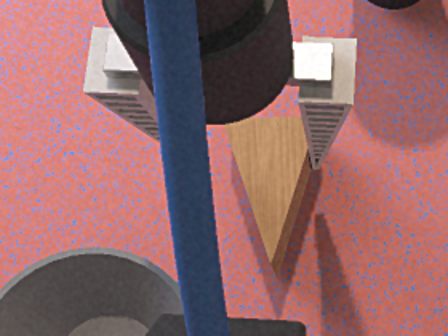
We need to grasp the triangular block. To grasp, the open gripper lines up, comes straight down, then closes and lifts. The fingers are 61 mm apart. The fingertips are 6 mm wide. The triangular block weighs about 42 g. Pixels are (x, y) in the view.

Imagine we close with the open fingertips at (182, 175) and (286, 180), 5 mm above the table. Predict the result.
A finger hits the triangular block on the way in.
